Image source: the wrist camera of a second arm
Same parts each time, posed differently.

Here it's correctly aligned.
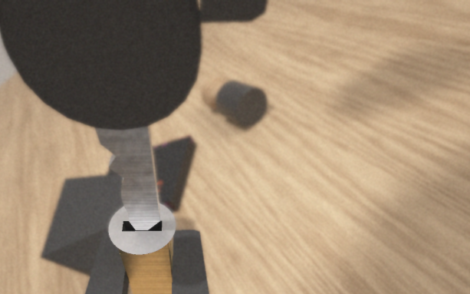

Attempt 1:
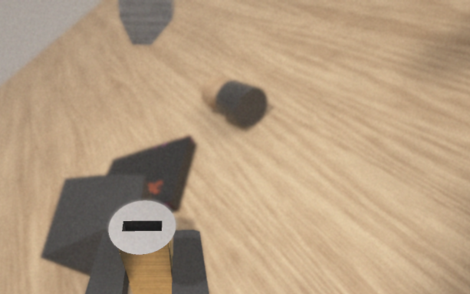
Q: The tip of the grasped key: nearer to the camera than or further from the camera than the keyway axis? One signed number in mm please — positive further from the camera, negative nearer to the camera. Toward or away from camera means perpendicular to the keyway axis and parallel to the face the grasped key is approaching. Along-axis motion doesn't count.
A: 0.3
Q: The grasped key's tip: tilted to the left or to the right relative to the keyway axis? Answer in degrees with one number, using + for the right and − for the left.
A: 2
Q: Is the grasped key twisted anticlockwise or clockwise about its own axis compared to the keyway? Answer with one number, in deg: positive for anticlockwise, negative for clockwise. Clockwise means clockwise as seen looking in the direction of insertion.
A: -6

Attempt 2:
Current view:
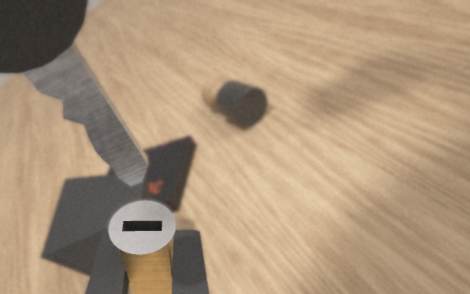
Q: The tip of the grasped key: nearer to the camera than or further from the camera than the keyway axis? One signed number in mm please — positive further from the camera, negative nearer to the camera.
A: 3.7
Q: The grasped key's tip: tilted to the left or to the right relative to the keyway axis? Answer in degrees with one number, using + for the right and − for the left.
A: 20
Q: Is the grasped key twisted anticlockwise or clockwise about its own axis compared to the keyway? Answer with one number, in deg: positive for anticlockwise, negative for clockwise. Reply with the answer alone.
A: 9

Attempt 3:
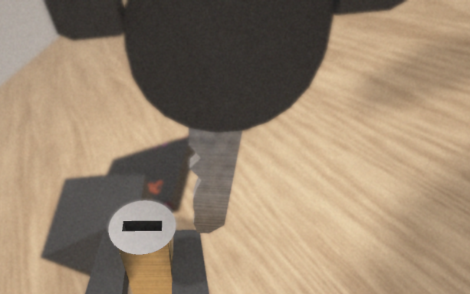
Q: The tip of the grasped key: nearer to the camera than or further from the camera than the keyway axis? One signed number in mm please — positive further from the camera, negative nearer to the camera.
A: -2.1
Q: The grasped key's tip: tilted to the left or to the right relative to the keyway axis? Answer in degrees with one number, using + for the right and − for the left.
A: -3
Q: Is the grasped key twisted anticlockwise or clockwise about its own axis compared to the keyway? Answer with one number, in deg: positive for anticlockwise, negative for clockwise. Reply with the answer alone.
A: -3

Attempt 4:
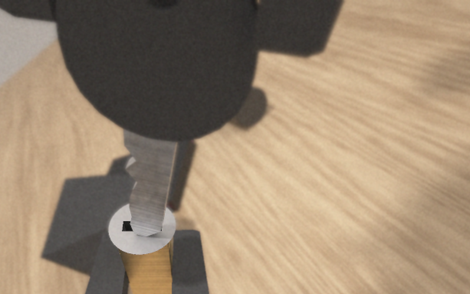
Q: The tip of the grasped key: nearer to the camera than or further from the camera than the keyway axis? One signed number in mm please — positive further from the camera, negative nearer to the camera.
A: -1.4
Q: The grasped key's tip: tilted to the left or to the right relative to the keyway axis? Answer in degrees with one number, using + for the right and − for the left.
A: -10
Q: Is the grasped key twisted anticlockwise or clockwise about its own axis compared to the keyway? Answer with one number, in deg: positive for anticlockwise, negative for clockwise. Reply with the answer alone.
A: -11
